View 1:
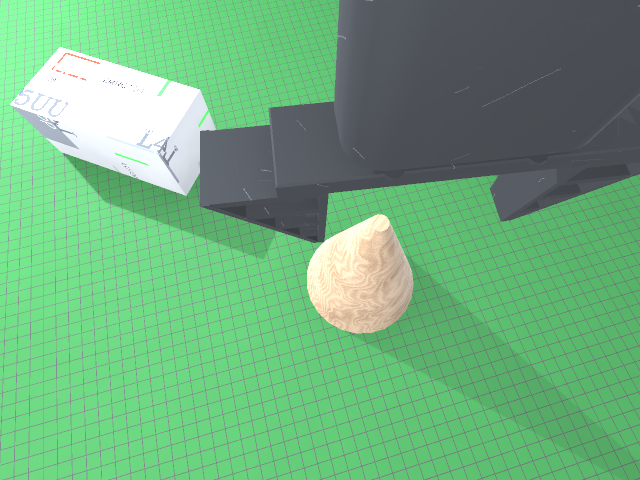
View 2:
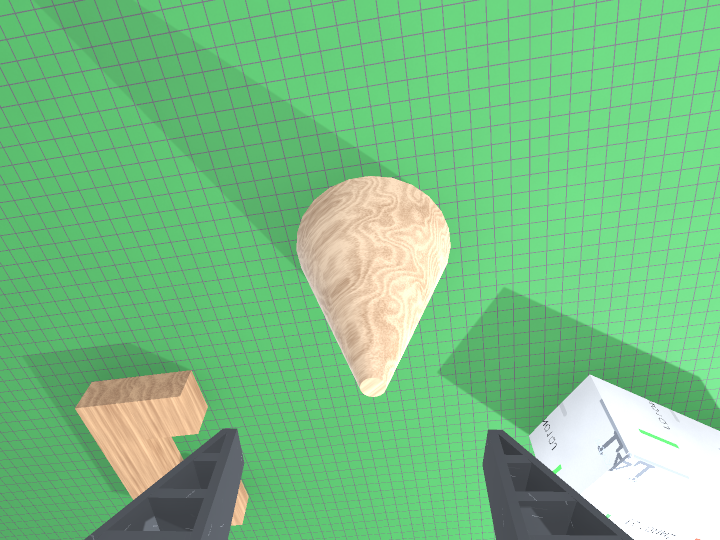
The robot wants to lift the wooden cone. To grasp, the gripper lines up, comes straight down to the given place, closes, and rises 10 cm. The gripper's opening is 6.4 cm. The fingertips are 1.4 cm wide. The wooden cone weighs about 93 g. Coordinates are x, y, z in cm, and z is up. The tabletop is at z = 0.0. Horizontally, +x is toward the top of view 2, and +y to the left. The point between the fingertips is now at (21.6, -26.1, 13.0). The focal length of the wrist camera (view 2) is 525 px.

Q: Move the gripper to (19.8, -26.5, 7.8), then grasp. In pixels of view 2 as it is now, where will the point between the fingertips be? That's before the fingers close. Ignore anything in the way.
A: (374, 365)

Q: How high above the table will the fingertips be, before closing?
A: 7.8 cm

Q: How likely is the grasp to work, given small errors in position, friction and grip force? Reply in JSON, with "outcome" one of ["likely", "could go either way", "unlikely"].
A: {"outcome": "likely"}

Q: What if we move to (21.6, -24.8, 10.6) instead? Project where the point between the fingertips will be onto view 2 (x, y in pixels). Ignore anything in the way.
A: (319, 381)

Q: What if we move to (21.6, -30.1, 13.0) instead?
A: (516, 449)

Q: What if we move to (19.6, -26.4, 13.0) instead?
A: (372, 493)

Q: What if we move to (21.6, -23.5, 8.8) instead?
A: (286, 342)
